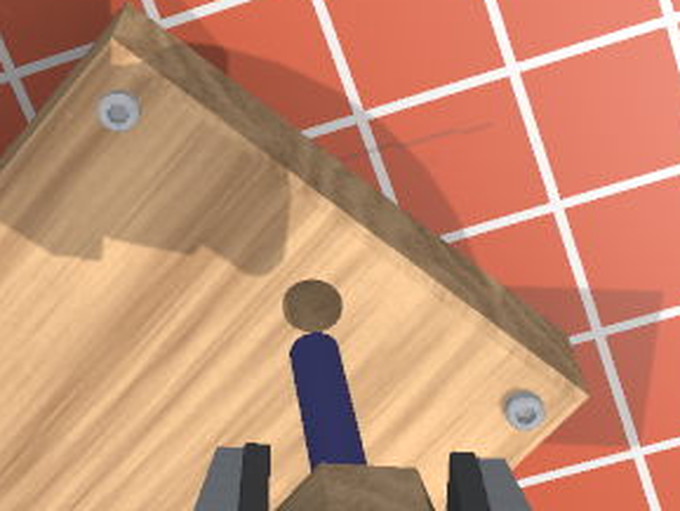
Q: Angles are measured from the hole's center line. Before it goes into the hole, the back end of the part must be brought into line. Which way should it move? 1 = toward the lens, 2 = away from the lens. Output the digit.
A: 1
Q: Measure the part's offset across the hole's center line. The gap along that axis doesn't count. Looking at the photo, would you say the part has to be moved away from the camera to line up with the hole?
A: Yes
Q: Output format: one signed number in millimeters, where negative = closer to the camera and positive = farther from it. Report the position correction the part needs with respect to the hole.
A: 1.7
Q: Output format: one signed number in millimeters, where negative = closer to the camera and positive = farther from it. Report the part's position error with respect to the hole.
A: -1.7
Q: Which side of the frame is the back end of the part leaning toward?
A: Right
